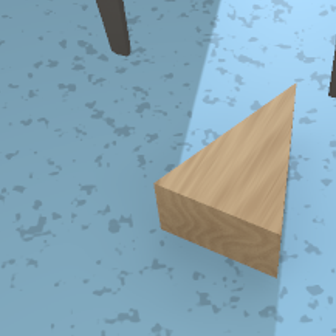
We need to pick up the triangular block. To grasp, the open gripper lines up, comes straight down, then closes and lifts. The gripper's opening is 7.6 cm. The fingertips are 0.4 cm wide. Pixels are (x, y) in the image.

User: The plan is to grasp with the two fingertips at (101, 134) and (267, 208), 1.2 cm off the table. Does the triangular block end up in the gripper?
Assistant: No.
